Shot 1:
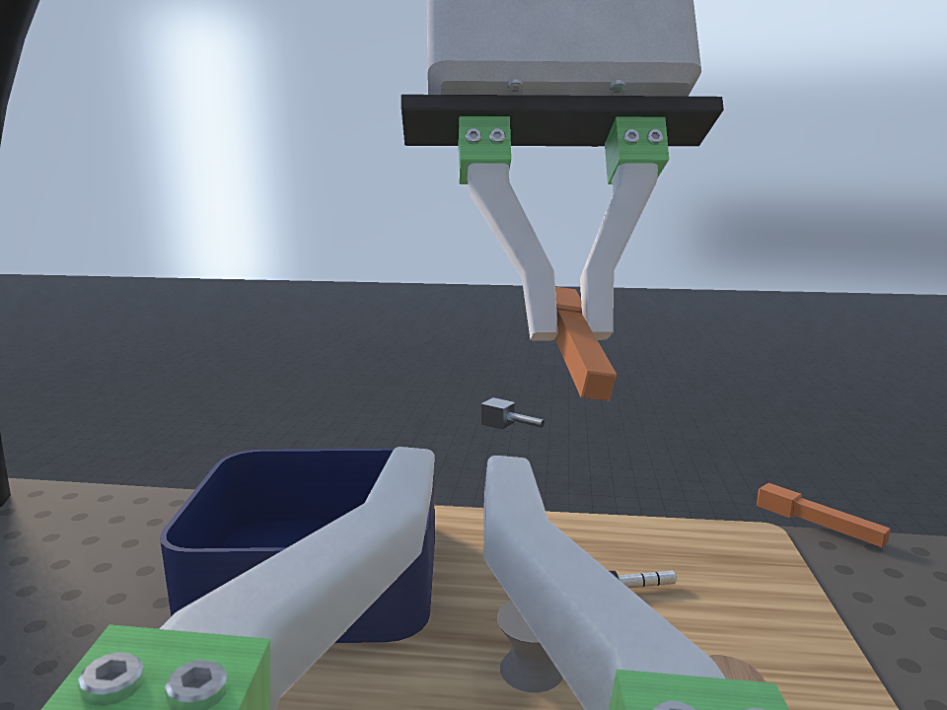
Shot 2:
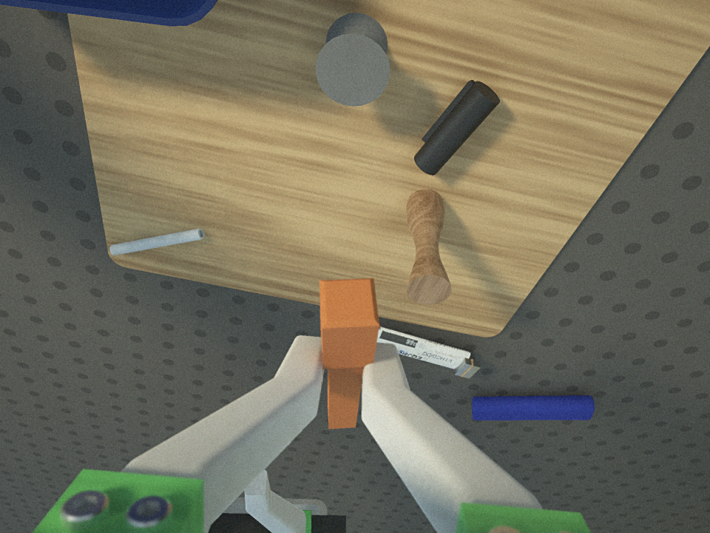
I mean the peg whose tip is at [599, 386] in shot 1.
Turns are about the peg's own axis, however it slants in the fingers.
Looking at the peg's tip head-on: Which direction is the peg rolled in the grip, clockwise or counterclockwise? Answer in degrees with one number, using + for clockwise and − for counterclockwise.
9
